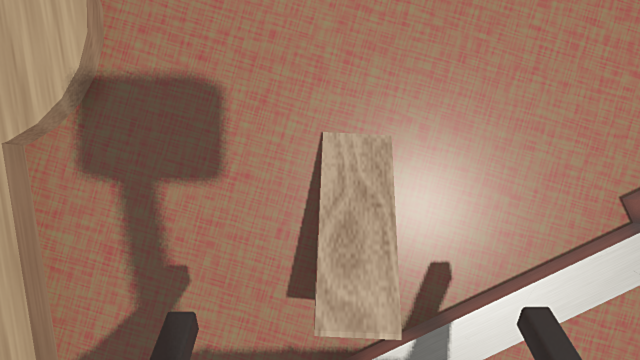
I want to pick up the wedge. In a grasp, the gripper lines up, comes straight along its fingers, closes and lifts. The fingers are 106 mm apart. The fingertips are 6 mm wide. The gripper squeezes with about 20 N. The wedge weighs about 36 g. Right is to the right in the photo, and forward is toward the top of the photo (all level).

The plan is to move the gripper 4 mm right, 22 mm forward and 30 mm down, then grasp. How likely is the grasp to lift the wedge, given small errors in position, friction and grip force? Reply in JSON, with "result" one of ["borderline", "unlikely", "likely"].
{"result": "likely"}

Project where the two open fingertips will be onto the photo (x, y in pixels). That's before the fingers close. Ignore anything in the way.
(230, 239) and (492, 236)

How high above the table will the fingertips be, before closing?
27 mm

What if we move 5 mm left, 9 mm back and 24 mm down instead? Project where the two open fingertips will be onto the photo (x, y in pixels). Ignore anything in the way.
(202, 321) and (475, 317)
